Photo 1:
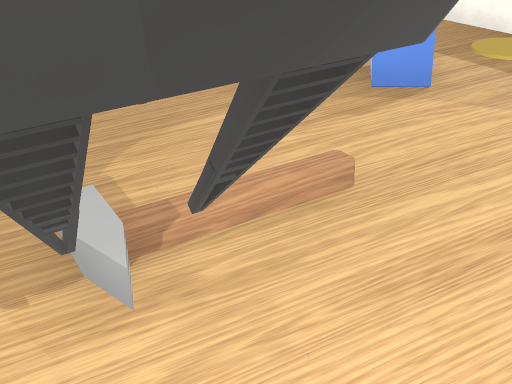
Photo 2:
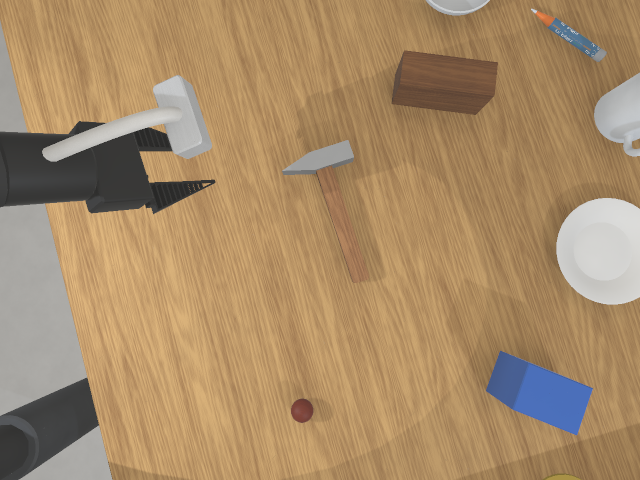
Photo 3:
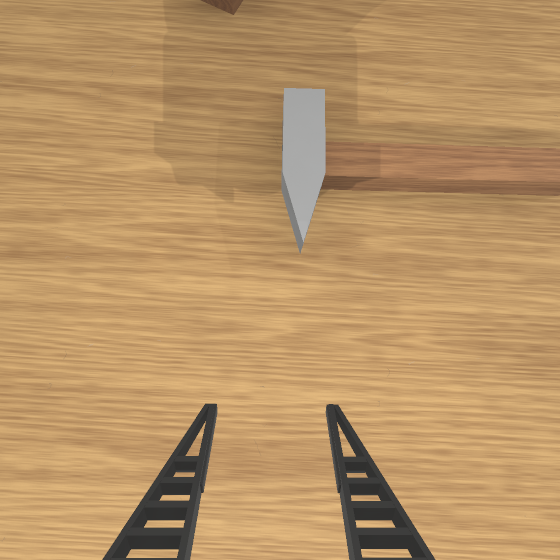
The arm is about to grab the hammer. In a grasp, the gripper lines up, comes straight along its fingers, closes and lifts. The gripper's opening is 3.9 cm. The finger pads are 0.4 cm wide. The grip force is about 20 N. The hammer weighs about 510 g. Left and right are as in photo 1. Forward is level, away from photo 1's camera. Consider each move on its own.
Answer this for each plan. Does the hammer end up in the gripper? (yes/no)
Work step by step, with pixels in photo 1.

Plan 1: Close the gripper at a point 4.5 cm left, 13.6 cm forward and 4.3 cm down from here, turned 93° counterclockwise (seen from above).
Open fingertips: (97, 159) and (123, 183)
Their height above the table: 5.5 cm
Way in: clear.
Between the pads: nothing. They close 3.5 cm short of it.
Answer: no

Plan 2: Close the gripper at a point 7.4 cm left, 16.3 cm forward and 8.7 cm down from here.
Open fingertips: (52, 225) and (113, 207)
Their height above the table: 1.2 cm
Way in: clear.
The fingers overlap it by 2.2 cm from their tips.
Width at the pads: 2.6 cm
Once gripped, the pads press on it head-on.
Weight: about 510 g
Center of mass: (110, 232)
The pads can hold that.
Answer: yes

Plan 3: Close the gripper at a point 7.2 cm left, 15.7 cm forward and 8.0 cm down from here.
Open fingertips: (50, 221) and (112, 203)
Their height above the table: 1.8 cm
Way in: clear.
The fingers overlap it by 1.3 cm from their tips.
Width at the pads: 2.6 cm
Once gripped, the pads press on it head-on.
Weight: about 510 g
Center of mass: (110, 232)
The pads can hold that.
Answer: yes
